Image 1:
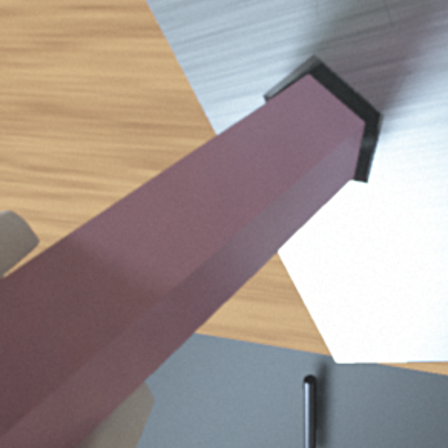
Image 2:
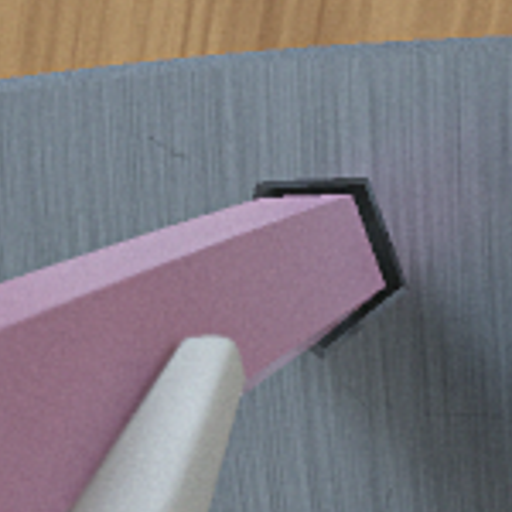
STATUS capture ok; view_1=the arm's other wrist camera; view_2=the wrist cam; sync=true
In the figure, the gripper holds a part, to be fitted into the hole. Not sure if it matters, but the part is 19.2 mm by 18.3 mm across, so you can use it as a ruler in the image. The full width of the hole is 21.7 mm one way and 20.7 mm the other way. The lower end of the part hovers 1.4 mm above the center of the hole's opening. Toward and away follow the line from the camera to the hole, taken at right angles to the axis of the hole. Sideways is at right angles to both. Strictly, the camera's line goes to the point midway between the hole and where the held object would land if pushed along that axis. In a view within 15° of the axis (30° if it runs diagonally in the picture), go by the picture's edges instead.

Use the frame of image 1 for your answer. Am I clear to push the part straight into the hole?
Yes. It's lined up and straight, so guide it straight in.
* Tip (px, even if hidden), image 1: x=320, y=129
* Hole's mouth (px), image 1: x=325, y=126
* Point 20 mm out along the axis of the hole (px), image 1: x=263, y=176
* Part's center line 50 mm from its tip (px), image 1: x=124, y=286
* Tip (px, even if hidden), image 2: x=312, y=261
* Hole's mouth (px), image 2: x=316, y=261
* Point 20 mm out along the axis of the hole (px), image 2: x=255, y=291
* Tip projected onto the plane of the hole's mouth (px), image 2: x=316, y=259
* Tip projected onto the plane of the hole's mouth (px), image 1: x=324, y=126
